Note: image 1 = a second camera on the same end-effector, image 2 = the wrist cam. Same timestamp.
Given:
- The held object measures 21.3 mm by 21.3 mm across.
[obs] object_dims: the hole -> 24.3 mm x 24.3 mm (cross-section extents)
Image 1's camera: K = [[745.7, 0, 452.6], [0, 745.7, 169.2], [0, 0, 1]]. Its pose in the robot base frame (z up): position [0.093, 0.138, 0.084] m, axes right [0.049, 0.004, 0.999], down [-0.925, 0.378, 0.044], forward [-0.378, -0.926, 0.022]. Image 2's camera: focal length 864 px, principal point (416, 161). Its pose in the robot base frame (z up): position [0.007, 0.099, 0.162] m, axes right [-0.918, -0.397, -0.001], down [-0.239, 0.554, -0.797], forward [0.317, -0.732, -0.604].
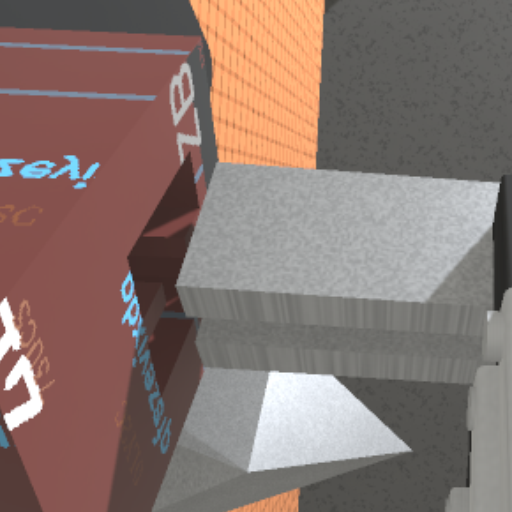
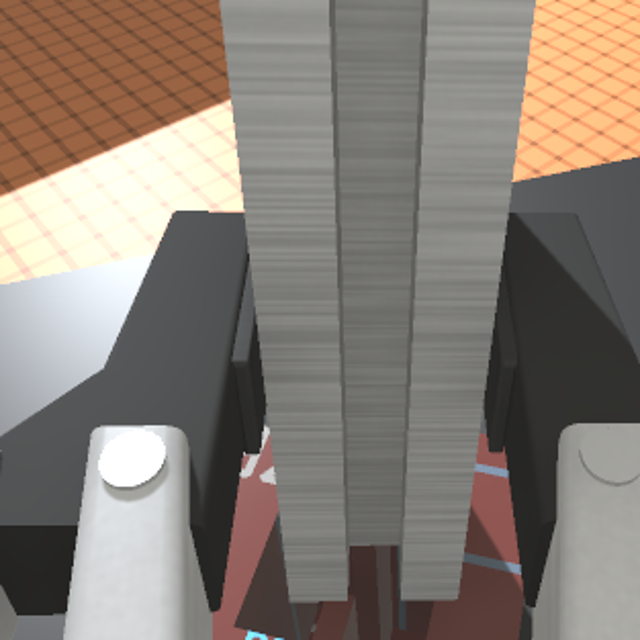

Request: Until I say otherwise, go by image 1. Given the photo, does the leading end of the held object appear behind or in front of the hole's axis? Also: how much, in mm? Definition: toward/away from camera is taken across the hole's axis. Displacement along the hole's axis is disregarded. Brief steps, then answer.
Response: Image 1: tip at (210, 265), hole at (175, 269)
Image 2: tip at (374, 521), hole at (351, 558)
Let g be the gap along the axis, d the offset away from image 1's camera, and s the offset downward in image 1
s ≈ -0.9 mm
In image 1 it looks 4.6 mm out along the axis: 0.95 g + 0.32 d = 4.6
In image 2 it looks 3.5 mm across the axis (right is positive): 0.88 d + 0.47 s = 3.5
Solving: g = 3.3 mm, d = 4.5 mm
=> 4.5 mm behind
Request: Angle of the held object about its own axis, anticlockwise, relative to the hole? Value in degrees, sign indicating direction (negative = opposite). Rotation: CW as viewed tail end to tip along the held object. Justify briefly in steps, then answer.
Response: Across its tip, its midline runs from (190, 329) to (227, 208)
Matched to the hole, that would run from (187, 316) to (229, 221)
So it's rolled about 15° anticlockwise
=> 15
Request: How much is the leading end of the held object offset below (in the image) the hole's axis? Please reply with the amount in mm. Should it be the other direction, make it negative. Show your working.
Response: Tip at (210, 265), hole at (175, 269)
Gap along the axis ≈ 3.4 mm
Pushed straight in, it lands at (186, 264)
Its miss has a component of 6.1 px toward the top of the picture
Scale that way ≈ 7.11 px/mm
Offset = 6.1 / 7.11 = 0.9 mm
=> -0.9
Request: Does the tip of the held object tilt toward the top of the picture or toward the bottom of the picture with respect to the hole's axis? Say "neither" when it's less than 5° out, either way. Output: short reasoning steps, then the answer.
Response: Tip at (210, 265)
30 mm back along its center line: (416, 279)
If it were straight, that would be at (416, 273)
The difference has a component of 5.9 px toward the bottom of the picture
At about 6.89 px/mm, that's 5.9 / 6.89 = 0.9 mm
Its tail end leans asin(0.9 / 30) = 2° that way, so its tip points toward the top of the picture
=> neither
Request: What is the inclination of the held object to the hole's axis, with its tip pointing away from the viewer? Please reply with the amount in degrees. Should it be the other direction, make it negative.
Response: -1
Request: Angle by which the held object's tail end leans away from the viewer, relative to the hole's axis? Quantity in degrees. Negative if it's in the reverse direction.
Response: 1
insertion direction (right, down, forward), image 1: [-1.00, -0.04, -0.02]
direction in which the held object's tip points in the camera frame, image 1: [-1.00, -0.07, -0.04]
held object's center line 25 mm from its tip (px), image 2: (375, 409)
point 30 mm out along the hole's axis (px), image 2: (339, 422)
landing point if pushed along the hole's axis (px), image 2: (375, 535)
